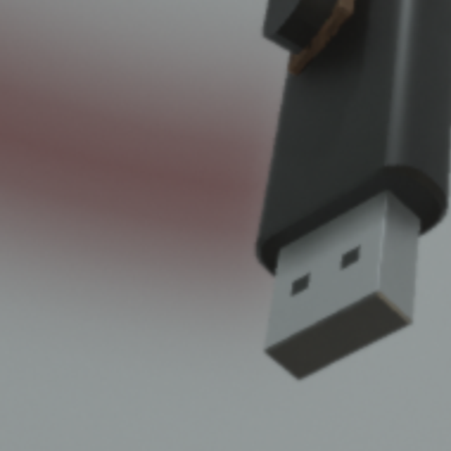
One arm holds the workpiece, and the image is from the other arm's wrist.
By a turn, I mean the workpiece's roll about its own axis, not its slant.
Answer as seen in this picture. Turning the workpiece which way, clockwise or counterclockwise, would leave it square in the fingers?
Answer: Counterclockwise
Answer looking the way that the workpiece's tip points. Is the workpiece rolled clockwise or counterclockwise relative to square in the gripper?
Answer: Counterclockwise
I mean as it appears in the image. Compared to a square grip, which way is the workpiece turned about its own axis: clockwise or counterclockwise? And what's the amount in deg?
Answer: 16.2 degrees clockwise
